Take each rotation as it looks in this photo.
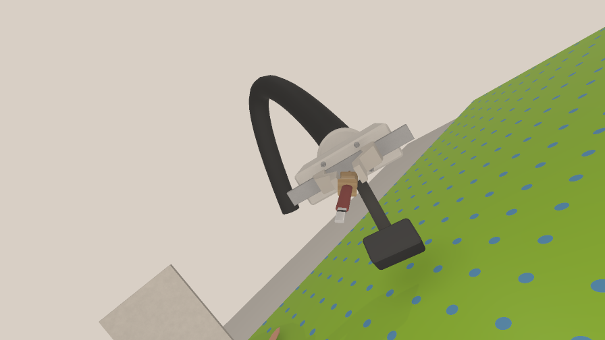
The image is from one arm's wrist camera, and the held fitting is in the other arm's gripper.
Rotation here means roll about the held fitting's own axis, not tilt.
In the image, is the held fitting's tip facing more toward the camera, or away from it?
Toward
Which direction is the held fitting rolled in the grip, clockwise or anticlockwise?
Clockwise
